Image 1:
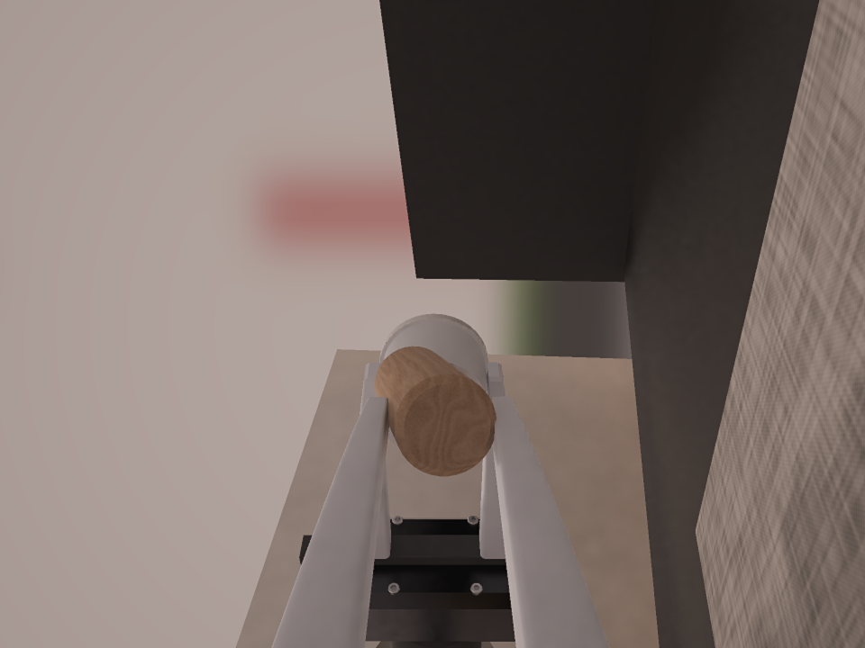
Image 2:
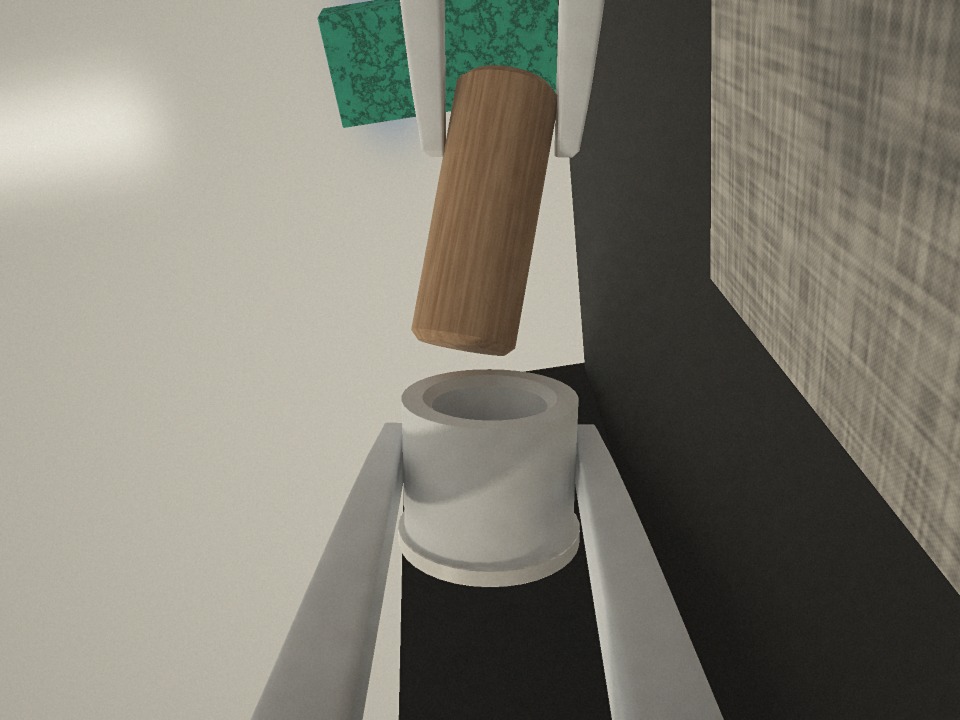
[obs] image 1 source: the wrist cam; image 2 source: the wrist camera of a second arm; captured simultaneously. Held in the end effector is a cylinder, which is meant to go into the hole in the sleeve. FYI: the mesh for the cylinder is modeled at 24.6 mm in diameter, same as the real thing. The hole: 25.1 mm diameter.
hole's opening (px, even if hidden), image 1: (433, 410)
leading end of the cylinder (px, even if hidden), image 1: (412, 383)
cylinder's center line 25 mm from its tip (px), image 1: (423, 397)
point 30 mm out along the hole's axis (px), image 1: (432, 464)
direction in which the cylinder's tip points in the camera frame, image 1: [-0.16, -0.08, 0.98]
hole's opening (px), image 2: (489, 395)
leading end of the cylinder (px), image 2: (461, 347)
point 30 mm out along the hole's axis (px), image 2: (490, 258)
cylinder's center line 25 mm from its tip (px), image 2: (480, 242)
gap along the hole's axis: 6.6 mm
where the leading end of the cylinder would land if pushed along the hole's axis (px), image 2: (461, 374)
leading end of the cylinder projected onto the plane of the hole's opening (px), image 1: (413, 373)

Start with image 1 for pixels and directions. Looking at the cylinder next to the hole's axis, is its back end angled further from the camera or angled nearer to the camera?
nearer

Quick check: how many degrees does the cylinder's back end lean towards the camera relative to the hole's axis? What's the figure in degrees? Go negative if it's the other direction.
21

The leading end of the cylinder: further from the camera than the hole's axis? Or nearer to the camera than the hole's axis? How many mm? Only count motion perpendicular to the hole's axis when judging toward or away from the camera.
14.2 mm nearer

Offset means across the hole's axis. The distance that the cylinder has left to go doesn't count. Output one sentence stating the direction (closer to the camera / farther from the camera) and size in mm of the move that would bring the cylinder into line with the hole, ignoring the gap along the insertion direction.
Move it 14.2 mm farther from the camera.

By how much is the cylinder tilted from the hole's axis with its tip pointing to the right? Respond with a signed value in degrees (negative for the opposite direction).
-9

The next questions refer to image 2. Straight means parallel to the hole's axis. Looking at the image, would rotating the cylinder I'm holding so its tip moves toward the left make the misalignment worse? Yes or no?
Yes

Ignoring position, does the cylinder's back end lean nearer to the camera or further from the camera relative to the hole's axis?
further

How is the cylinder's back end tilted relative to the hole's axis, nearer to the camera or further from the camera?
further
